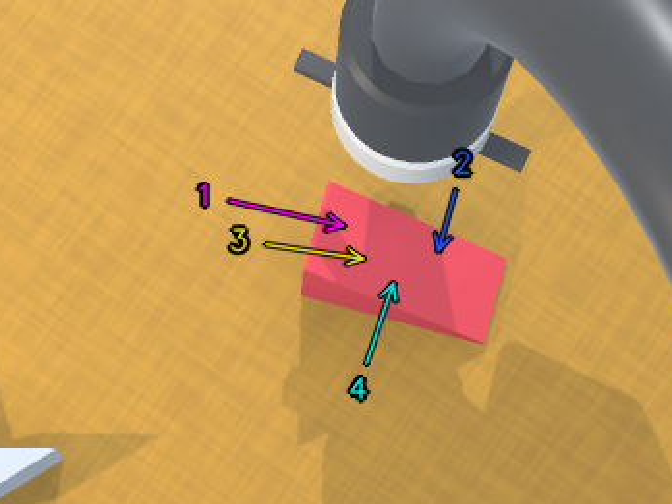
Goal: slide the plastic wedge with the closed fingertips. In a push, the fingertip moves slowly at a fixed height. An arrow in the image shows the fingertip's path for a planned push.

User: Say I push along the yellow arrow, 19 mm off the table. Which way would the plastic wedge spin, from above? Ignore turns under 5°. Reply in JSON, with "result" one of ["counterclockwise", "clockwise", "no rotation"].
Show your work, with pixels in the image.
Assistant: The push goes from (265, 244) to (362, 258).
In the image, it goes mostly right.
The center of mass is at (378, 261).
The push's line passes through the center of mass.
Pushing right, through the center of mass, slides it with almost no turn.
Answer: {"result": "no rotation"}
